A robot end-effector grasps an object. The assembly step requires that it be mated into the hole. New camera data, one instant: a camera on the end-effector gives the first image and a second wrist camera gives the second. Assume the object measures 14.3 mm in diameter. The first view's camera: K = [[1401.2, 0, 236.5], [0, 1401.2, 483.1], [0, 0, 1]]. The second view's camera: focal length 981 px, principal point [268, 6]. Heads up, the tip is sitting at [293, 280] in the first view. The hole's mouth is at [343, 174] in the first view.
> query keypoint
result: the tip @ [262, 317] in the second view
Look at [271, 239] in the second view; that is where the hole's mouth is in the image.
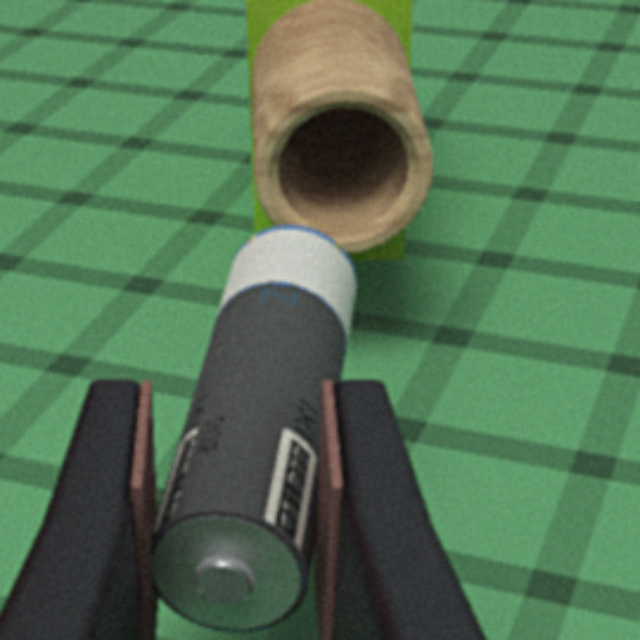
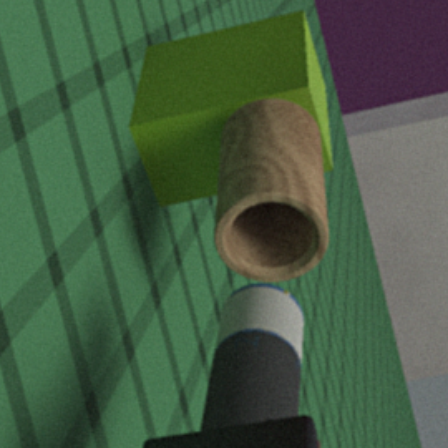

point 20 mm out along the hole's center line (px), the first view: [354, 245]
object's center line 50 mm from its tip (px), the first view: [225, 575]
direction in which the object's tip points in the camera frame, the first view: [0.15, -0.62, 0.77]
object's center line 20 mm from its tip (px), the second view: [252, 398]
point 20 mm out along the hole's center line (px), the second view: [271, 312]
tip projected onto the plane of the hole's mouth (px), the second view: [263, 211]
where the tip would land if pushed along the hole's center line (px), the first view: [286, 174]
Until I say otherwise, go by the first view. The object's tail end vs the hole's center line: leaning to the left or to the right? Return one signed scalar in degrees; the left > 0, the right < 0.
+9
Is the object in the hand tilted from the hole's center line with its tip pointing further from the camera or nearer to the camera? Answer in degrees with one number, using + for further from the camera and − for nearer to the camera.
-1
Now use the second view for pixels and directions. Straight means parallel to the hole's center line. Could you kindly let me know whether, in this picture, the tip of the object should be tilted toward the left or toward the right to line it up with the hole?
The tip should be tilted toward the left.
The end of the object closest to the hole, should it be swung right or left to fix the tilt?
It should be swung left.
